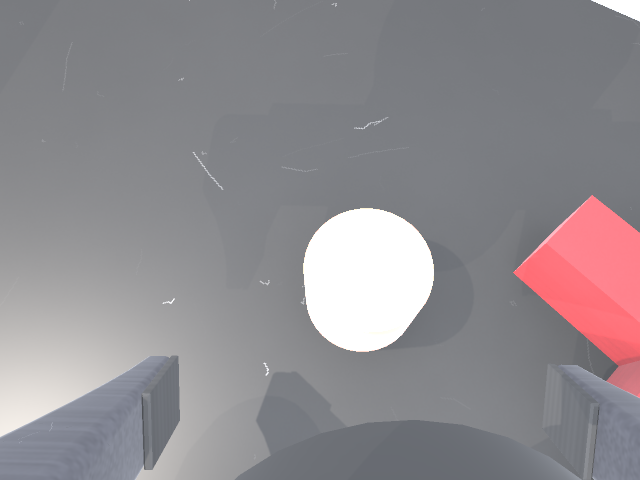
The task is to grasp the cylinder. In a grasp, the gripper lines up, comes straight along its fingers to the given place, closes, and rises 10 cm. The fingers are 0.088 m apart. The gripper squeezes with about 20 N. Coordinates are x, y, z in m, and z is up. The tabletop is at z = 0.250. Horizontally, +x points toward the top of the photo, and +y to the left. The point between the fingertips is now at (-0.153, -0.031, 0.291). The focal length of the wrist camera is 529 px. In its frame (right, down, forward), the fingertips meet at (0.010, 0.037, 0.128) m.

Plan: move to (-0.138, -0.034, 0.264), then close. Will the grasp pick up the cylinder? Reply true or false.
false

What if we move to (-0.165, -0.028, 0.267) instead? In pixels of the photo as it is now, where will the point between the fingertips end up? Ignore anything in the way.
(346, 446)

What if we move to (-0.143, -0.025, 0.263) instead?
(334, 365)

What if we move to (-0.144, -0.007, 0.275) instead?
(268, 364)

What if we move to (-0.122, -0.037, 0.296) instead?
(383, 262)

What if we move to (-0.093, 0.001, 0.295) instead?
(240, 165)

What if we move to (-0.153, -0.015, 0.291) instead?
(293, 392)
